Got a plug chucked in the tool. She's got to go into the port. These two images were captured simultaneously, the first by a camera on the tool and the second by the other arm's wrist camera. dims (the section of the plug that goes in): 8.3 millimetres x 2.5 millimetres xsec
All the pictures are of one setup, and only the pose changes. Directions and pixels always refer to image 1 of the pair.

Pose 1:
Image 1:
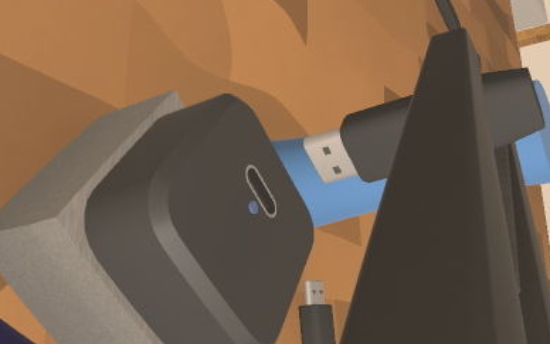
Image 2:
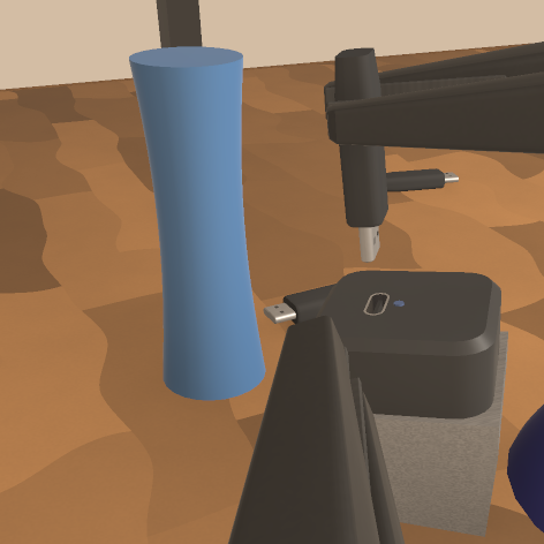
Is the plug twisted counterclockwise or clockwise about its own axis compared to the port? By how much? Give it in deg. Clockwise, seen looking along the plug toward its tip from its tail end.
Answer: counterclockwise, 1°
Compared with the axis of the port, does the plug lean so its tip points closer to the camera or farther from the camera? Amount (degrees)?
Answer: closer, 1°
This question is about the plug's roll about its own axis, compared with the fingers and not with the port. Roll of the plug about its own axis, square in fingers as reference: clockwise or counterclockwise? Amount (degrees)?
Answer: clockwise, 14°
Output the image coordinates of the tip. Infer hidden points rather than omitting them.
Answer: [314, 161]
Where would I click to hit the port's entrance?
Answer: [261, 191]
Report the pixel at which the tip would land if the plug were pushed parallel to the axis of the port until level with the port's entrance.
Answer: [253, 177]

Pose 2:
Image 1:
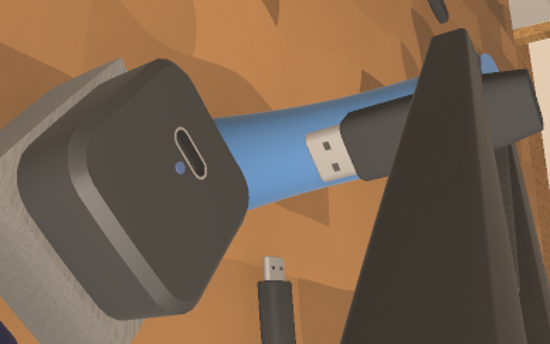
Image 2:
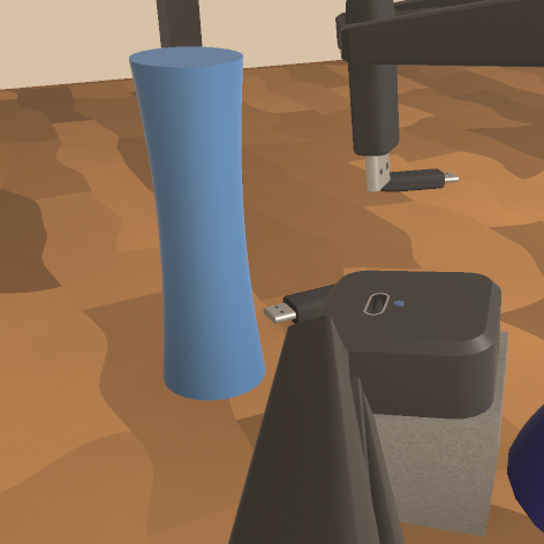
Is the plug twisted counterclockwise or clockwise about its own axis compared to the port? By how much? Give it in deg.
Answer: clockwise, 8°
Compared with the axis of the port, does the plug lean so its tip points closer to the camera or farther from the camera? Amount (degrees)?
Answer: 0°
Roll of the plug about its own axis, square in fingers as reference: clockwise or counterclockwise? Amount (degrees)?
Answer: clockwise, 24°
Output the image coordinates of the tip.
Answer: [315, 158]
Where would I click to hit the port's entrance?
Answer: [190, 153]
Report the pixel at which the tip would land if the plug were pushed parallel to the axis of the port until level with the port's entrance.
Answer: [209, 186]

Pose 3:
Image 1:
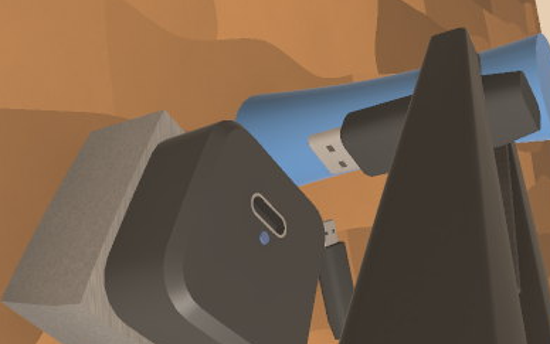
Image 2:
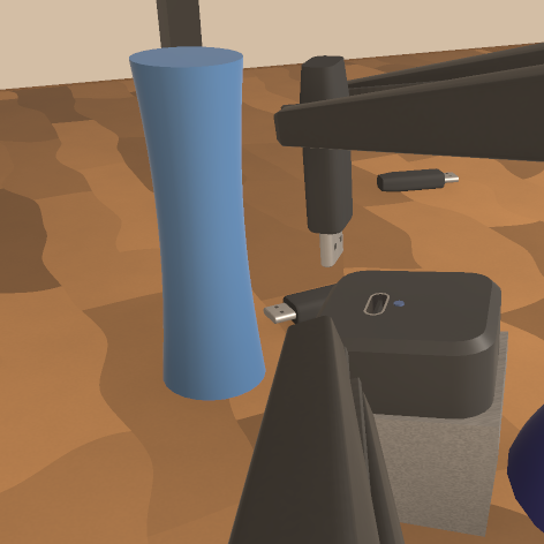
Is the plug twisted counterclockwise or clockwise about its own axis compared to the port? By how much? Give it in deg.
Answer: clockwise, 3°
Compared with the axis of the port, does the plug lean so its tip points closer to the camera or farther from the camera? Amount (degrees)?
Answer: farther, 3°
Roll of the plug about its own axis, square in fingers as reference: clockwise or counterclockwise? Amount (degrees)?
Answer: clockwise, 3°
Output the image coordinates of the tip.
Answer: [321, 155]
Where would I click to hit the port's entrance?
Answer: [269, 215]
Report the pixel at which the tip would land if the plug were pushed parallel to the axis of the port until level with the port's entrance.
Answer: [268, 169]

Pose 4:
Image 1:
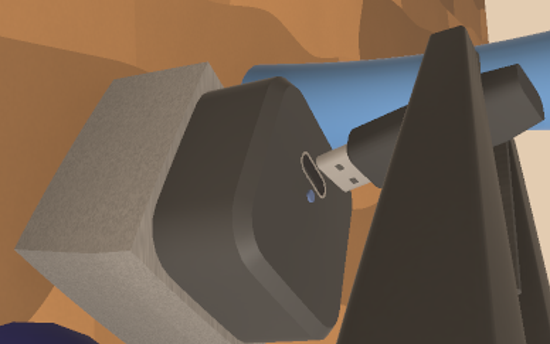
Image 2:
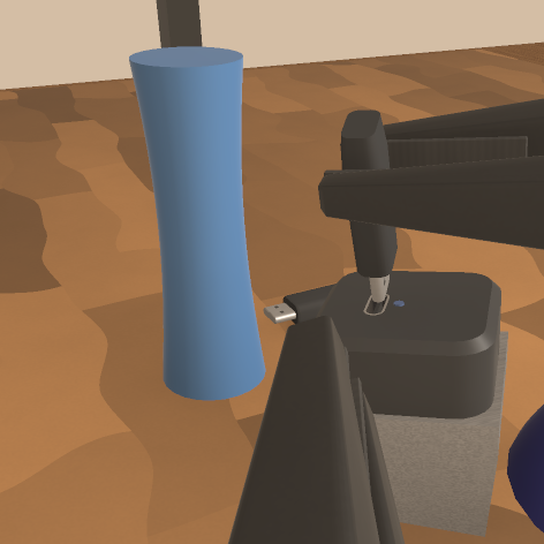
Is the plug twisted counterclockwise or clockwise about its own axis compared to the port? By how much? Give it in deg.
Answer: 0°
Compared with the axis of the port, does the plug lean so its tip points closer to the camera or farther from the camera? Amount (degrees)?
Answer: farther, 12°
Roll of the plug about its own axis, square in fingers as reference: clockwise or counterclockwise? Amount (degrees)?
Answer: 0°
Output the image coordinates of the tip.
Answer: [331, 174]
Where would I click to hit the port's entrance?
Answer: [313, 175]
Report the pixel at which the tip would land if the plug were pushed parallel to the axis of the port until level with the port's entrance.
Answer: [310, 177]
